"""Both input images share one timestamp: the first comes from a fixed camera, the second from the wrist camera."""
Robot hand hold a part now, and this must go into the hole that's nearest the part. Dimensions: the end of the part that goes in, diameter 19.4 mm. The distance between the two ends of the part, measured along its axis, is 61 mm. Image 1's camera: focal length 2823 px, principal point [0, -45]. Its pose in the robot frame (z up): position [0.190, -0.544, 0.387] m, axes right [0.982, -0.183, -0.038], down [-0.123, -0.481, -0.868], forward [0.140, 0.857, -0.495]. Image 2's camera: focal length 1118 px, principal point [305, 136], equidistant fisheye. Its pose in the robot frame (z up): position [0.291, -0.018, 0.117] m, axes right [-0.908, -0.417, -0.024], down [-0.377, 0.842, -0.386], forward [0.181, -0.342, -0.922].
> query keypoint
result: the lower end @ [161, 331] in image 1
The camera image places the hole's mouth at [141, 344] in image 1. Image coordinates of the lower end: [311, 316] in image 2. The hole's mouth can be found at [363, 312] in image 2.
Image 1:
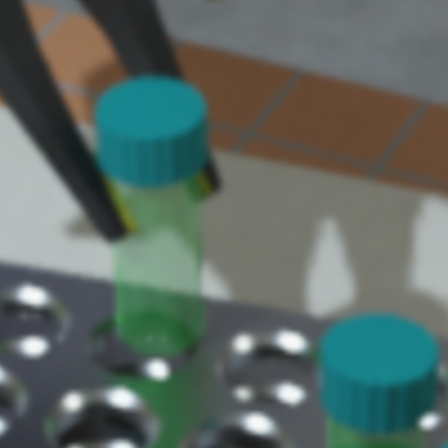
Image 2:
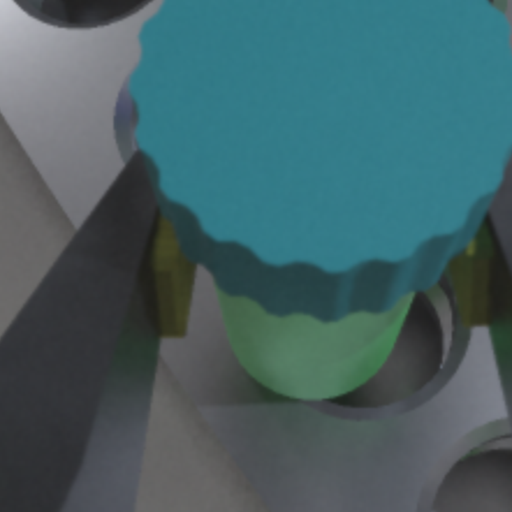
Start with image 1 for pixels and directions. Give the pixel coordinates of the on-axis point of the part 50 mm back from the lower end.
[152, 150]
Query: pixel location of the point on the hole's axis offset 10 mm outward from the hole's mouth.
[141, 308]
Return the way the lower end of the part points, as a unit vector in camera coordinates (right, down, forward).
[0.07, 0.86, 0.51]
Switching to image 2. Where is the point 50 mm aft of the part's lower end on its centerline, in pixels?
[323, 147]
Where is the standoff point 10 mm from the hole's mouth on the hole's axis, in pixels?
[366, 290]
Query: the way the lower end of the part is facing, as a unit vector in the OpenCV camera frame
[-0.01, 0.39, 0.92]
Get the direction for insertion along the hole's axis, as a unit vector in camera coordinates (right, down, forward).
[0.02, 0.39, 0.92]
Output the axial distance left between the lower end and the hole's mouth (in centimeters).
0.05 cm
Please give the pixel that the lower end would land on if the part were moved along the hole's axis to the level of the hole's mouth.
[311, 316]
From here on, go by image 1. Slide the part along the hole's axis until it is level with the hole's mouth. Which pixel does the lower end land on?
[161, 333]
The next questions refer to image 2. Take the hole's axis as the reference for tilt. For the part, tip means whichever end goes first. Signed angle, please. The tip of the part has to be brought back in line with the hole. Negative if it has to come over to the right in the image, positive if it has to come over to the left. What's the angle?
-2°
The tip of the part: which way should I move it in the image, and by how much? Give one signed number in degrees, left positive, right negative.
-2°
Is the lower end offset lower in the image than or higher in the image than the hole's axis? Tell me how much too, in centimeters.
lower, 0.04 cm
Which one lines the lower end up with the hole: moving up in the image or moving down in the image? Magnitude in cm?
up, 0.04 cm
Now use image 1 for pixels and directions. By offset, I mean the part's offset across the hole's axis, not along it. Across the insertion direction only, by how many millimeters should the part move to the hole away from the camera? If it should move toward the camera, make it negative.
-3.9 mm
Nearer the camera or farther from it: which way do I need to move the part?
Nearer the camera.
